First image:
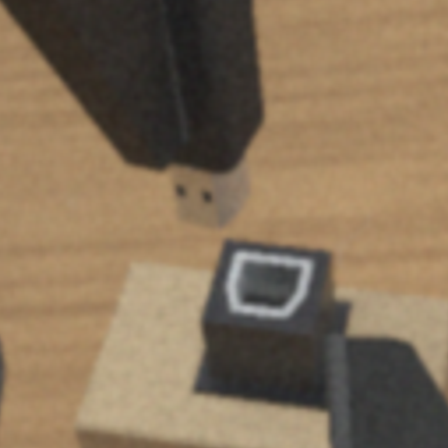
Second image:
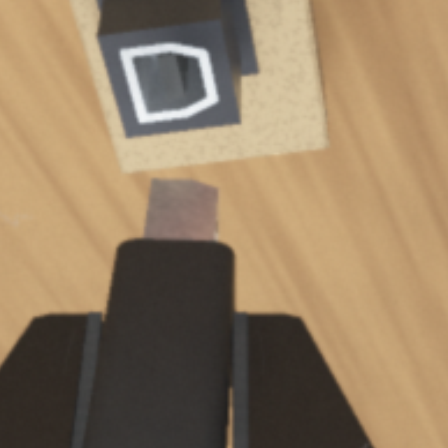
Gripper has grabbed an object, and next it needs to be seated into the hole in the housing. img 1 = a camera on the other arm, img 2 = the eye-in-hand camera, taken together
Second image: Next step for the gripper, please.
Swing the object's back end 2 deg right, pivoting on its leading end. Turn it 9 deg counterclockwise, as seen from its back end. Shift the object 2.7 mm left and 5.2 mm to the near side. Then slide it straight in.
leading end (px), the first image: (210, 206)
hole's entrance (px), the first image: (266, 285)
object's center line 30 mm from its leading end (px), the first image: (181, 14)
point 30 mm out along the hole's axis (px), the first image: (248, 122)
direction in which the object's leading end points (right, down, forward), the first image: [0.09, 0.70, 0.71]
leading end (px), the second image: (186, 204)
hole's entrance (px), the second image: (171, 81)
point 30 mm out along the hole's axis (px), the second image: (156, 256)
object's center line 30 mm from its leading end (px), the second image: (161, 422)
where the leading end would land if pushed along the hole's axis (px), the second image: (191, 118)
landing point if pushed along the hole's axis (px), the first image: (222, 287)
